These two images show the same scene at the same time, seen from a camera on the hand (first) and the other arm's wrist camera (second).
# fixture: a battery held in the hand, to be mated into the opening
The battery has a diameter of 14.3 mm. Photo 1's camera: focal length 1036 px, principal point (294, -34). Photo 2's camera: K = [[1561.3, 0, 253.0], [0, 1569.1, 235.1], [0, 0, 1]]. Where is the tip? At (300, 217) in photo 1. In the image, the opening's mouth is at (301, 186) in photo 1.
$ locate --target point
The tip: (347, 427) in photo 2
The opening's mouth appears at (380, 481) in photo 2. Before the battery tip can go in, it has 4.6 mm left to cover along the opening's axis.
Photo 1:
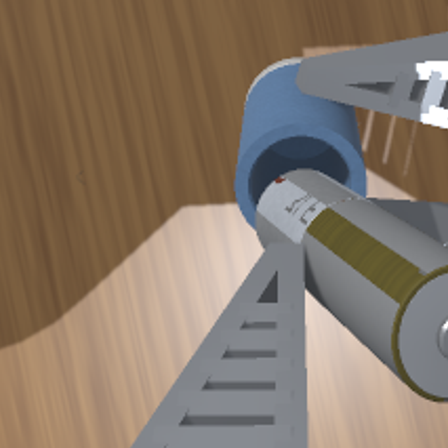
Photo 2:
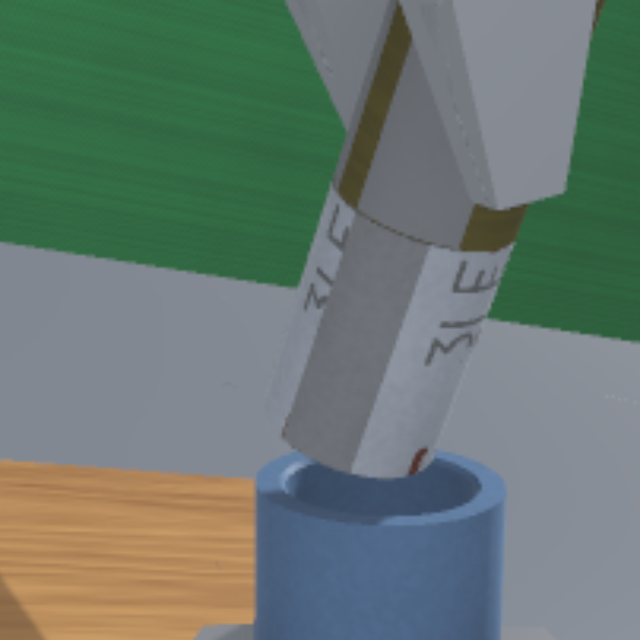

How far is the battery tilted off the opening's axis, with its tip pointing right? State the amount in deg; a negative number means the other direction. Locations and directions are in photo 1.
-18
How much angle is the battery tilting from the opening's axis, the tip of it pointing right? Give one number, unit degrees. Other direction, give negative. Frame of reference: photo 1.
-18
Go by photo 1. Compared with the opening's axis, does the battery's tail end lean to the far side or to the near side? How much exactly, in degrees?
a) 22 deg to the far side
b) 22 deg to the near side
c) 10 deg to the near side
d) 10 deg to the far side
c
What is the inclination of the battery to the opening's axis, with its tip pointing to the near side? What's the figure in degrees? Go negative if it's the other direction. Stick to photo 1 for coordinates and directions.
-10
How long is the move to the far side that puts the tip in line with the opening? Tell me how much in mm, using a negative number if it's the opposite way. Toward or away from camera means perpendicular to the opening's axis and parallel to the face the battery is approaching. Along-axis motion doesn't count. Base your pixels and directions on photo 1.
-2.8
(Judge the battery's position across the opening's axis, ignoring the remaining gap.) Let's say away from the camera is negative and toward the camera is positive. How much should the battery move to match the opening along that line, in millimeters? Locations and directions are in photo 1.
+2.8 mm
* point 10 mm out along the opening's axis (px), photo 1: (301, 215)
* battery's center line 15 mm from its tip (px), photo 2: (404, 264)
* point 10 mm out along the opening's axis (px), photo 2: (382, 360)
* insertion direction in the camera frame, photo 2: [-0.01, 0.98, 0.17]
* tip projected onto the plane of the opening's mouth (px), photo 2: (346, 483)
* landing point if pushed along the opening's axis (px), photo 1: (300, 203)
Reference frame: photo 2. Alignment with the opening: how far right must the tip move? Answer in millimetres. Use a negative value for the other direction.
2.7
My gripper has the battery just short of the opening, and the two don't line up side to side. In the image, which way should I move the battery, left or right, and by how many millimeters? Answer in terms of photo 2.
Right, 2.7 mm
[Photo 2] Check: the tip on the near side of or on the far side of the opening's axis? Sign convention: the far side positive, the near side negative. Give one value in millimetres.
-0.9
